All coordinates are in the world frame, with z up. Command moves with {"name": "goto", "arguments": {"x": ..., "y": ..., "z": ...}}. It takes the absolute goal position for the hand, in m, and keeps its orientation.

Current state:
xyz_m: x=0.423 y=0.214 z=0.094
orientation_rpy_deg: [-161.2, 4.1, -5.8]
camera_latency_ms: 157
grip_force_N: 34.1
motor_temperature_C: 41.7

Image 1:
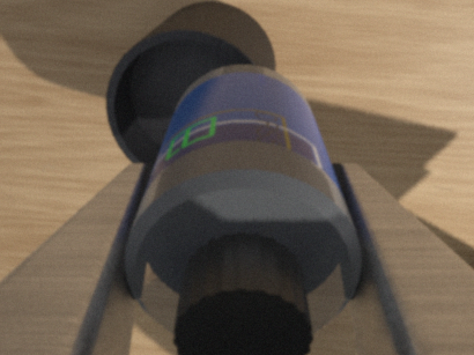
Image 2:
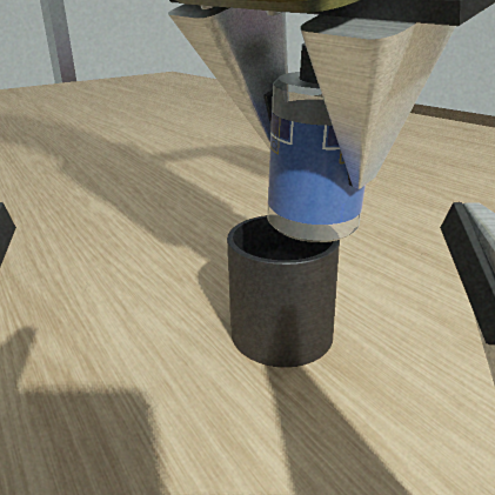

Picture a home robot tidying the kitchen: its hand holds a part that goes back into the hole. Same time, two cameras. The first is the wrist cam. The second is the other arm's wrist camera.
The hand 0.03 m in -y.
{"name": "goto", "arguments": {"x": 0.423, "y": 0.184, "z": 0.094}}
